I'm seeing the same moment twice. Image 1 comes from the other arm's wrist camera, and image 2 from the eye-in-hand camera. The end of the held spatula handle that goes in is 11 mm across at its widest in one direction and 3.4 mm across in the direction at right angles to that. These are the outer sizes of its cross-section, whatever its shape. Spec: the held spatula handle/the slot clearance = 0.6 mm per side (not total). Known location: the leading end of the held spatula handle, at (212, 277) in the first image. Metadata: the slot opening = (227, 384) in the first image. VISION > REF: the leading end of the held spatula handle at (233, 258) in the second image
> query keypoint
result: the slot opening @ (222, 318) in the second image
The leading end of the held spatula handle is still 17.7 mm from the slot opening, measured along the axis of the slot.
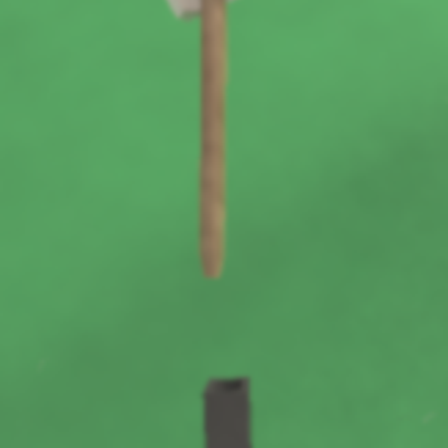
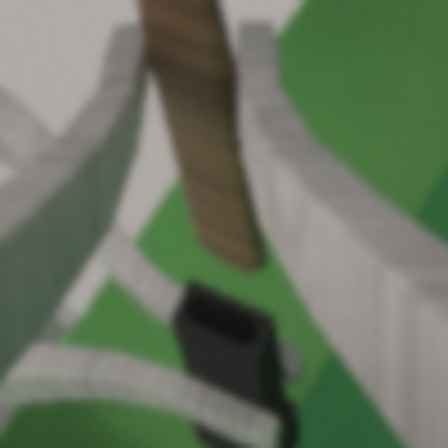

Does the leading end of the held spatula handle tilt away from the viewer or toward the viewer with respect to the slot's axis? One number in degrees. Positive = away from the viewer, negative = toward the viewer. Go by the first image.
-1

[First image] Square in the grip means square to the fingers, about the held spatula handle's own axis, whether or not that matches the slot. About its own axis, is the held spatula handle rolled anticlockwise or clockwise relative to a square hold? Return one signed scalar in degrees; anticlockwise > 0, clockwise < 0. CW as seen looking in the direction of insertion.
-28

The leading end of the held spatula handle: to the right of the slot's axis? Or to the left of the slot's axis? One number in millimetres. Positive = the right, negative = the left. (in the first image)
-2

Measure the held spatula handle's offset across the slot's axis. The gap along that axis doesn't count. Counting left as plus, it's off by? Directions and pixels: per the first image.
2 mm

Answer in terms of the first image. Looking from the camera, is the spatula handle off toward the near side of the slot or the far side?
Far side

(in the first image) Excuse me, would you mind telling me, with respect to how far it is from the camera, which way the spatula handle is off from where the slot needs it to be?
Too far from the camera

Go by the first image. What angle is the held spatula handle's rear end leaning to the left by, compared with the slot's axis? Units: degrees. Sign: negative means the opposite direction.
-3

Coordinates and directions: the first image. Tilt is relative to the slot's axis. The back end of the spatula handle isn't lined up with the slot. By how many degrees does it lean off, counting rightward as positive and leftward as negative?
+3°
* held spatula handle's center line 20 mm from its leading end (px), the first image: (213, 156)
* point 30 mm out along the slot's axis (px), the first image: (221, 201)
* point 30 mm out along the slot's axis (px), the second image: (200, 222)
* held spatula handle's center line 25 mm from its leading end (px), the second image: (215, 175)
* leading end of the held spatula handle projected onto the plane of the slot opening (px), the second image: (244, 313)
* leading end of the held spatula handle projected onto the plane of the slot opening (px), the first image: (215, 382)

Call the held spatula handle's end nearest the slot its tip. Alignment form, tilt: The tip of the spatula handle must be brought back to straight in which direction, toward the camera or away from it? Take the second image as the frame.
The tip must be brought back 3° toward the camera.
